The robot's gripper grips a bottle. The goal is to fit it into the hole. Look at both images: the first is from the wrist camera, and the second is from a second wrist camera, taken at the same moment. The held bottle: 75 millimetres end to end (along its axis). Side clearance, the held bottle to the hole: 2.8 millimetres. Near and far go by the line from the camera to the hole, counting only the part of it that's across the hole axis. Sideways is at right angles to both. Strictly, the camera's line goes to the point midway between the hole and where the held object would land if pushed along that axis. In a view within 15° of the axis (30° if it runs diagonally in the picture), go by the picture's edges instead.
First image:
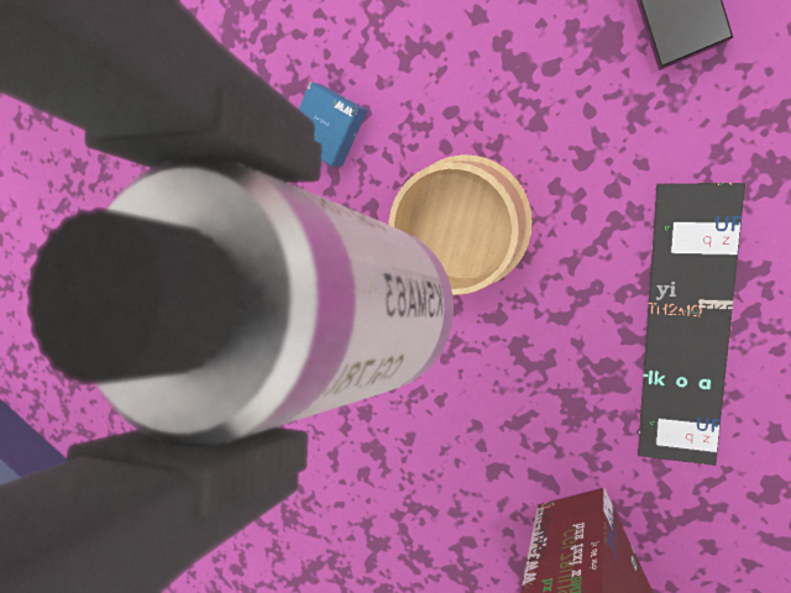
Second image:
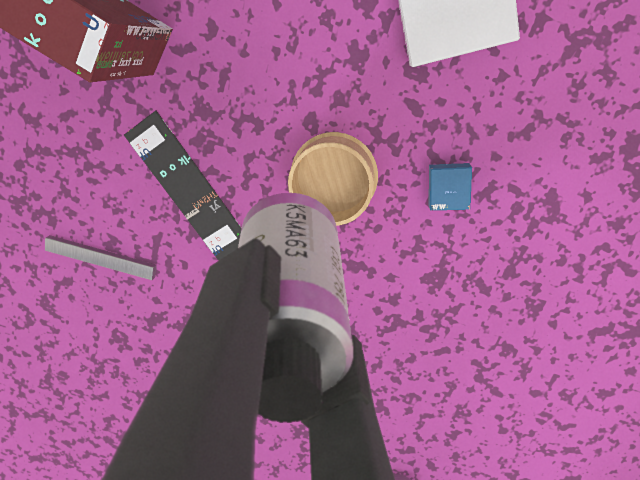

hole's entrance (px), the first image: (451, 230)
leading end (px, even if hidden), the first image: (377, 308)
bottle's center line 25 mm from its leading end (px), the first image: (324, 306)
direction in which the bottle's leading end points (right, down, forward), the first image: [0.35, 0.04, 0.94]
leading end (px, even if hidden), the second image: (289, 232)
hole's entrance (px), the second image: (330, 185)
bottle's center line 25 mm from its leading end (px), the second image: (288, 273)
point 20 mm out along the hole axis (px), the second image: (325, 196)
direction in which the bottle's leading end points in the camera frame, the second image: [-0.04, -0.55, 0.83]
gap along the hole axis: 80.0 mm
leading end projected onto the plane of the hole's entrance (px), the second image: (317, 178)
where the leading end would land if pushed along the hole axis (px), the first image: (461, 250)
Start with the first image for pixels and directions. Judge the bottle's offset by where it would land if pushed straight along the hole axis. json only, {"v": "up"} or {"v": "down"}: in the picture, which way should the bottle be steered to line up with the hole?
{"v": "up"}
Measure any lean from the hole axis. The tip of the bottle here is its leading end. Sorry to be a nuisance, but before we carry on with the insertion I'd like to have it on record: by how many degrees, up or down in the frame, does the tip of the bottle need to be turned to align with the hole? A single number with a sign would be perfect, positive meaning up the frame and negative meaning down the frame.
+14°
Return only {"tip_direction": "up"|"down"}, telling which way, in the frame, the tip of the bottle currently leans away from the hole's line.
{"tip_direction": "down"}
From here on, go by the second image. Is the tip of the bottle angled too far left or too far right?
Too far left
